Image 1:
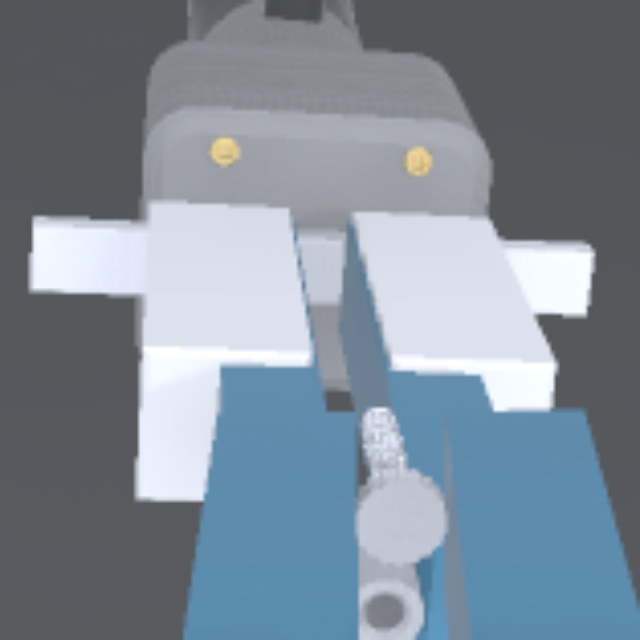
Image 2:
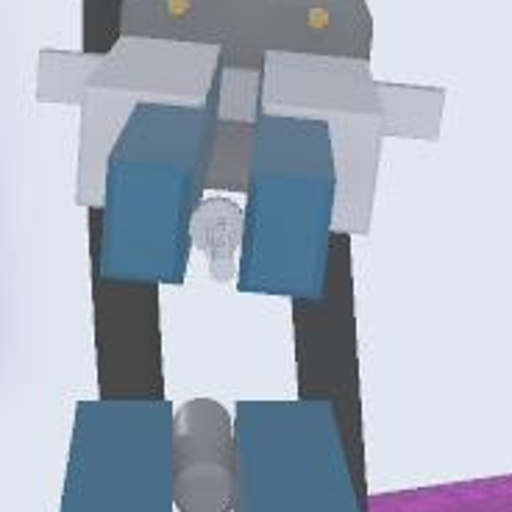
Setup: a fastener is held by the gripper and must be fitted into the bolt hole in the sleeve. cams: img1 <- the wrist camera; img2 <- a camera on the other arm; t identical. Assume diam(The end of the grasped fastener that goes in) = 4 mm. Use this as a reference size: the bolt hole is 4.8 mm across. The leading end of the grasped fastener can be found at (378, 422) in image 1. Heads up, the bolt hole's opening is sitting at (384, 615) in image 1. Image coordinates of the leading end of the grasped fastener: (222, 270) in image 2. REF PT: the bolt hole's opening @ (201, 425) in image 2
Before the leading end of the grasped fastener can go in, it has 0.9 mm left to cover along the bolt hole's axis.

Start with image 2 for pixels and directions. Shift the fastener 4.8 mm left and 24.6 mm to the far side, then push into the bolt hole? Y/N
Yes. It's already straight, so go ahead.
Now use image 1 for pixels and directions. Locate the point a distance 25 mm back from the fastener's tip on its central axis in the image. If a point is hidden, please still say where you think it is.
(401, 521)
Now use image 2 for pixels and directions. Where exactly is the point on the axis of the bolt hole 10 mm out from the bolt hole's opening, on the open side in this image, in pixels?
(200, 399)
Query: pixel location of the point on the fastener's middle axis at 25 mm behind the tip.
(217, 224)
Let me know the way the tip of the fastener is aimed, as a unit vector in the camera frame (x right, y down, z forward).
[0.00, 0.38, -0.93]
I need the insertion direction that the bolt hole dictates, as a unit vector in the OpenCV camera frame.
[0.00, 0.38, -0.93]
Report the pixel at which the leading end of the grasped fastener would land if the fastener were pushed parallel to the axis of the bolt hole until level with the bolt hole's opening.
(222, 272)
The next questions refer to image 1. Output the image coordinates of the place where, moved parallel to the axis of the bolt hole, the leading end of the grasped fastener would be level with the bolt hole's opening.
(377, 419)
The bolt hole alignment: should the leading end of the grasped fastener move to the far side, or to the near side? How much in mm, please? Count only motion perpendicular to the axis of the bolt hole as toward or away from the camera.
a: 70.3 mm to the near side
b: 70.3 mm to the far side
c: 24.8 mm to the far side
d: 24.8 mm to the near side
c
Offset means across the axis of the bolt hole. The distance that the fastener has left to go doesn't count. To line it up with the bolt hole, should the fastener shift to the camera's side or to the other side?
the other side
